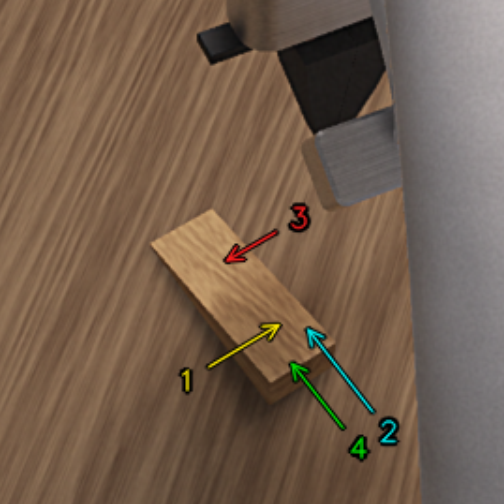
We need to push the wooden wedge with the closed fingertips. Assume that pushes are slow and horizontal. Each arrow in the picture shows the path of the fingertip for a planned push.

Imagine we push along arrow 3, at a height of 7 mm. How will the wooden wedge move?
It slides, and turns counterclockwise by about 15° (seen from above).
